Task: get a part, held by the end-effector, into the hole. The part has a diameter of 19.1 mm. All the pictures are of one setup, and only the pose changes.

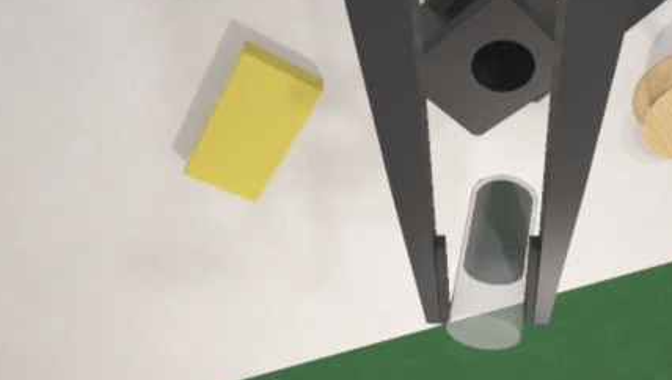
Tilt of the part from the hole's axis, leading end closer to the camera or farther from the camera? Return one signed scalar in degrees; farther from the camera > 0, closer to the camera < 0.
-2
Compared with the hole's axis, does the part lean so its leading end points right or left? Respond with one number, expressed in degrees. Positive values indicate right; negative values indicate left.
8
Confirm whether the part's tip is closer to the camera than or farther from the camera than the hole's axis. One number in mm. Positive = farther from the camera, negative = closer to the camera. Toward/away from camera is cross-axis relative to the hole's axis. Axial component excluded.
5.0
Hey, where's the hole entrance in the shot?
(503, 67)

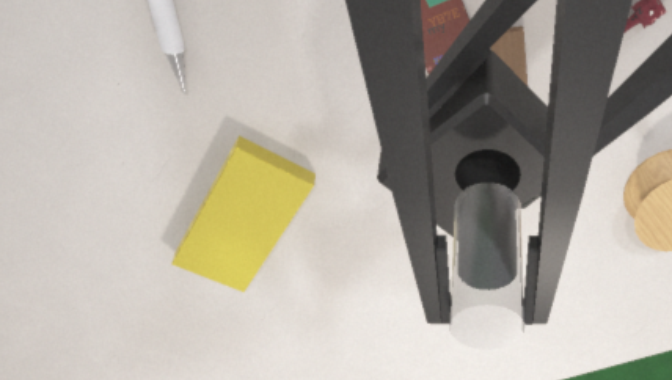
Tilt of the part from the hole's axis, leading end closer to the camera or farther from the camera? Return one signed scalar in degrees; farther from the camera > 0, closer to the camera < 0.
0
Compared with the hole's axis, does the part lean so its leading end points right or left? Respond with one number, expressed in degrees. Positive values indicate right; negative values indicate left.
0
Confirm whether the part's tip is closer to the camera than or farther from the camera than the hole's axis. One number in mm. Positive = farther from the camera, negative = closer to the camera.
0.0
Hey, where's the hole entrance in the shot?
(487, 175)

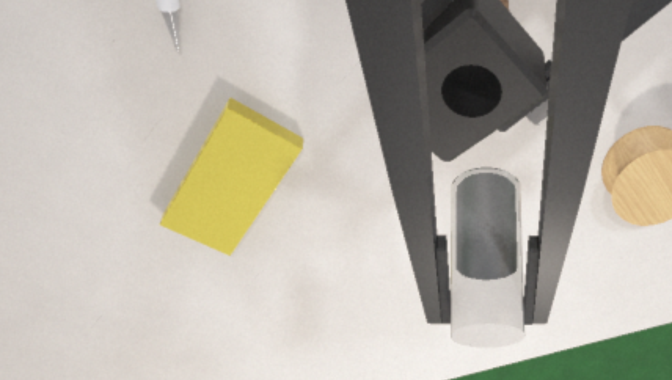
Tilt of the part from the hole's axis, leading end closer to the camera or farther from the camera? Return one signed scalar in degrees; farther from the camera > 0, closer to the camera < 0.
-18
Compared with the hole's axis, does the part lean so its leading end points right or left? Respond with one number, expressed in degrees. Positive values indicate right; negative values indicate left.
-1
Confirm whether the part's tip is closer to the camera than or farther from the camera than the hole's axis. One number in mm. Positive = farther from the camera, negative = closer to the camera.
-6.4
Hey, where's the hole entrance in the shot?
(471, 92)

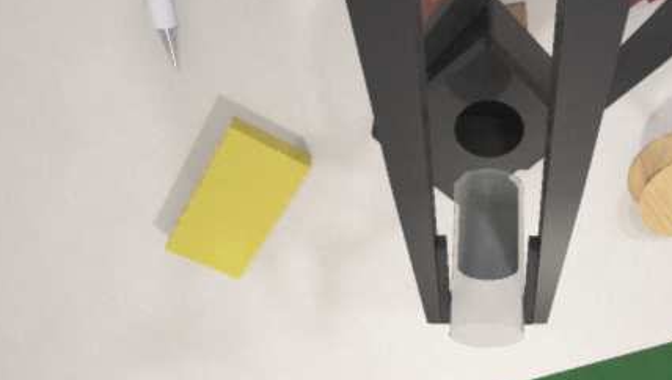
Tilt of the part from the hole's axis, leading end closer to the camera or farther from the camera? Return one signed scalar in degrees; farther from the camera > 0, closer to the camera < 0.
-16
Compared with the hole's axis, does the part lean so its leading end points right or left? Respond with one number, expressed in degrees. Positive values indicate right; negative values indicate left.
1
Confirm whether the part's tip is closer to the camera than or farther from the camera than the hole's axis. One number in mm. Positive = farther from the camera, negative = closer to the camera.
6.2
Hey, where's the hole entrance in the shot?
(489, 130)

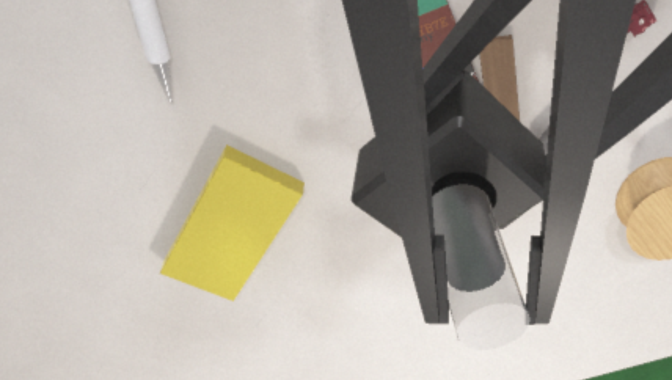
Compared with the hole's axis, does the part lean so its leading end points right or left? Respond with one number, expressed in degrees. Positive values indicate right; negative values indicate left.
-14
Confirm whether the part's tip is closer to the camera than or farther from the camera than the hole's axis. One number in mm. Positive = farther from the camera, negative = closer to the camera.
-1.0
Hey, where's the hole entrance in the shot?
(463, 197)

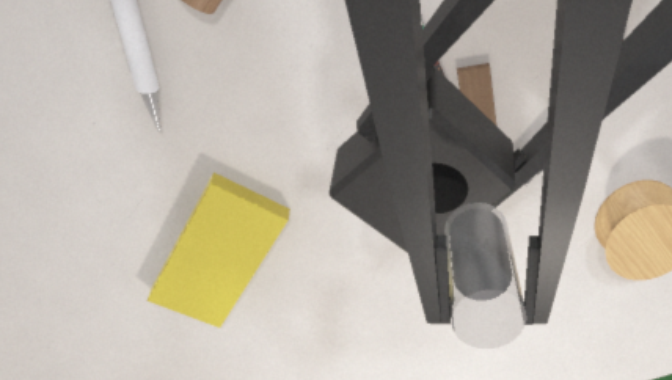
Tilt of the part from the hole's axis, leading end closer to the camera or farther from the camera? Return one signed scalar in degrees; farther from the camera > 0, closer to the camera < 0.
11
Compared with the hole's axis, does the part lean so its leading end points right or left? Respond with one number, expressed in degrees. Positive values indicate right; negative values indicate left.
-3
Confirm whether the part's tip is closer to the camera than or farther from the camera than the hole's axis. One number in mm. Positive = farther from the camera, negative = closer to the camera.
3.1
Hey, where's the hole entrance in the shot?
(436, 189)

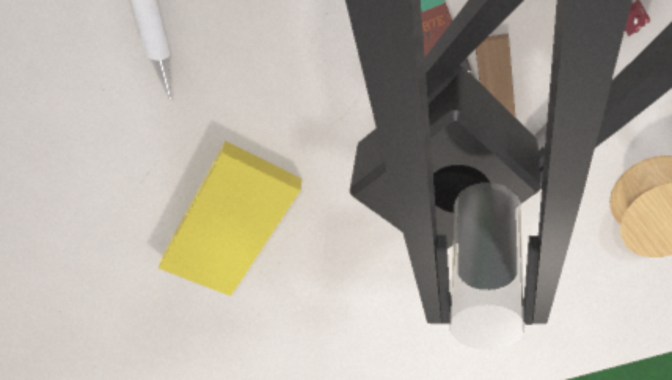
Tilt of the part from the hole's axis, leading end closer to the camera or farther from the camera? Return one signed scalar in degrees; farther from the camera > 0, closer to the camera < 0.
0
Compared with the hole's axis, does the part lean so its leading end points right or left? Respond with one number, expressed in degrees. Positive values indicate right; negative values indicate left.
0
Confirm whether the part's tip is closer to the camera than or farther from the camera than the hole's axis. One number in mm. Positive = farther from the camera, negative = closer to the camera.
-4.1
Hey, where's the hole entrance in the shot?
(459, 190)

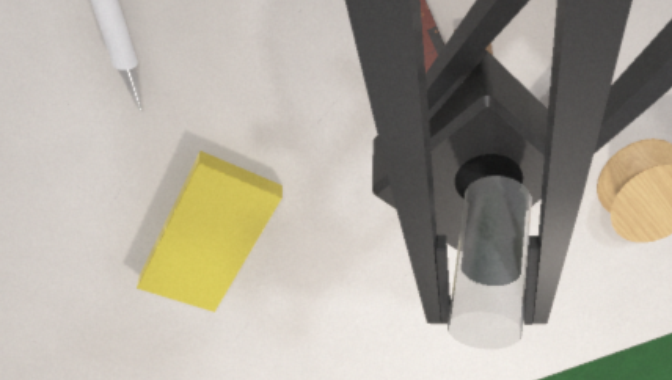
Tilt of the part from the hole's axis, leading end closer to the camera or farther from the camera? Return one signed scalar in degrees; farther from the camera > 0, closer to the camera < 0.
-5
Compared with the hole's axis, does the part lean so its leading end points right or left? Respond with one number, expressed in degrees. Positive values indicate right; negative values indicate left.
10
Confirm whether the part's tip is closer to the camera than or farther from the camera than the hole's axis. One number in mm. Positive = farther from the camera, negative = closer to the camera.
1.5
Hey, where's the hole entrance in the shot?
(489, 181)
